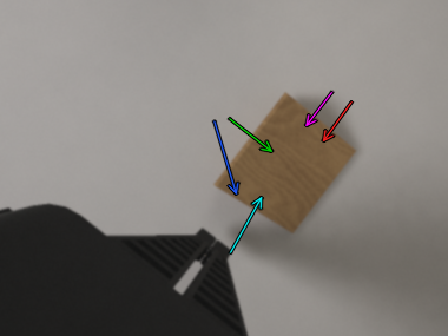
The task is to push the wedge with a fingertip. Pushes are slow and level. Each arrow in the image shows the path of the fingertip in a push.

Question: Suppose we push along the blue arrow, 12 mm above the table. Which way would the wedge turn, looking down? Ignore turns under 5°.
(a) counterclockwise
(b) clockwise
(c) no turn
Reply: a
